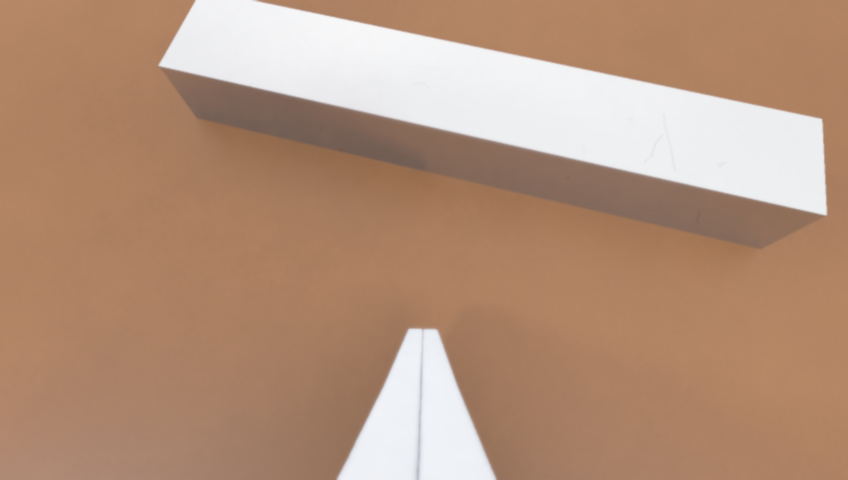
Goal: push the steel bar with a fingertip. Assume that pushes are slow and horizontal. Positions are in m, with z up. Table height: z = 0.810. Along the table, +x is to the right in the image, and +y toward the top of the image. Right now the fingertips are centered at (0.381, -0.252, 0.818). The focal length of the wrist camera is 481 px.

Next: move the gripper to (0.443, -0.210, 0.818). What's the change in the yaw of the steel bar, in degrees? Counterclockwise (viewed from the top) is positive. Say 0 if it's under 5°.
11
